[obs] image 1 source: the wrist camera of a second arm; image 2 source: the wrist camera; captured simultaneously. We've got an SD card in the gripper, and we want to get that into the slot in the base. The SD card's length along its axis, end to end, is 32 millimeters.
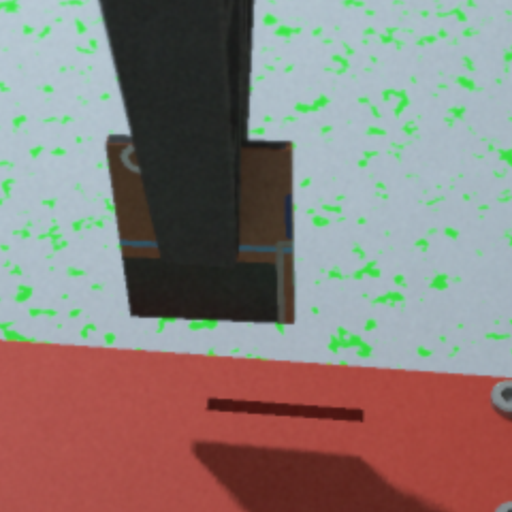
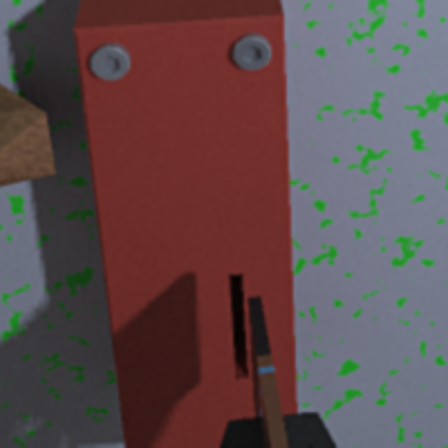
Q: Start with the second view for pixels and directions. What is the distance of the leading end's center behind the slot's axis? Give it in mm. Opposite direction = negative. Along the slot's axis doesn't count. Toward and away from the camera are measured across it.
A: -11.1
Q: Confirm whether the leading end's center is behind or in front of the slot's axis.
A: In front
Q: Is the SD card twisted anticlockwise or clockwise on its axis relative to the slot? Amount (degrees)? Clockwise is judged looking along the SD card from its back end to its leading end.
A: 0°
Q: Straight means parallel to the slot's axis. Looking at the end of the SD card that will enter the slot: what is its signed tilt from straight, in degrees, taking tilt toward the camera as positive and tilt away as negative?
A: -2°
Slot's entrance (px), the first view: (285, 409)
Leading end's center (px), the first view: (213, 316)
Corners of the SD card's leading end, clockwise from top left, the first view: (132, 307), (295, 315), (294, 325), (130, 317)
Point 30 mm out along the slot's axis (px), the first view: (289, 278)
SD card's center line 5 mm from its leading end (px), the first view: (211, 292)
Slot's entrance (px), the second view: (238, 327)
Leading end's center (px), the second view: (257, 357)
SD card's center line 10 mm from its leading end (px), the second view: (265, 408)
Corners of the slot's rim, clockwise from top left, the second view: (228, 274), (242, 273), (248, 378), (235, 379)
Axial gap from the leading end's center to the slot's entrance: 17.7 mm
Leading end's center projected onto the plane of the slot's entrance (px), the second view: (251, 277)
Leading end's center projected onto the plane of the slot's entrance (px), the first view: (215, 390)
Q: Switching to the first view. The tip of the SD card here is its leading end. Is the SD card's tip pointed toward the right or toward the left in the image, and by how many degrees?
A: Toward the right, 2°
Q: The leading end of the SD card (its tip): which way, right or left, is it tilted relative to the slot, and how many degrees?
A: Right, 2°
